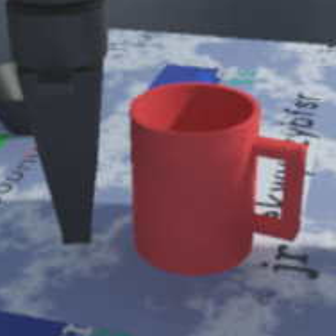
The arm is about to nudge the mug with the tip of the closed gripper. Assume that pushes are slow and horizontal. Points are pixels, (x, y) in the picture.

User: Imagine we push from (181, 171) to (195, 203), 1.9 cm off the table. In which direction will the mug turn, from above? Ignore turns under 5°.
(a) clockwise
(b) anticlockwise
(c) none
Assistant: c
